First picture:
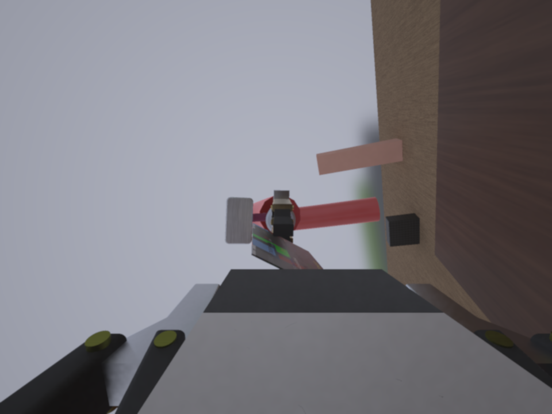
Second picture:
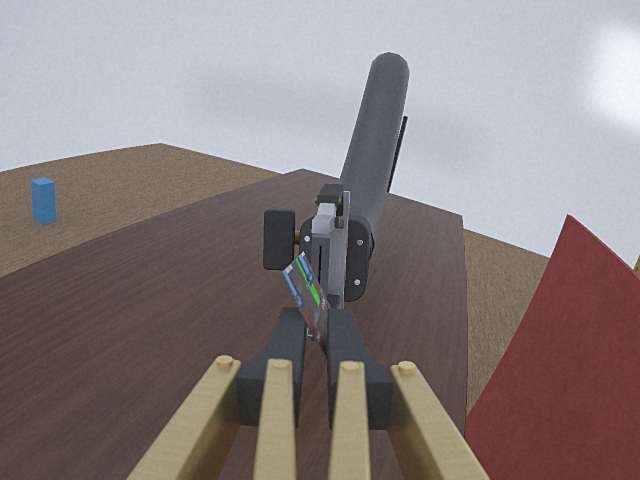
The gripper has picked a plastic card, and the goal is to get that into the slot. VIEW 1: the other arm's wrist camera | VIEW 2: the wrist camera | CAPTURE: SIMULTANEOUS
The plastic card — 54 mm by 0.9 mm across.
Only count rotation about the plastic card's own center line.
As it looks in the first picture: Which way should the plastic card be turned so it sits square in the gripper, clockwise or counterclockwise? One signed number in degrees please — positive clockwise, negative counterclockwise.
-27
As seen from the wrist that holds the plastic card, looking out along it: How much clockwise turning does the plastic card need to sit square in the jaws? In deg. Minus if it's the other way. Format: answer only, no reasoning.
27
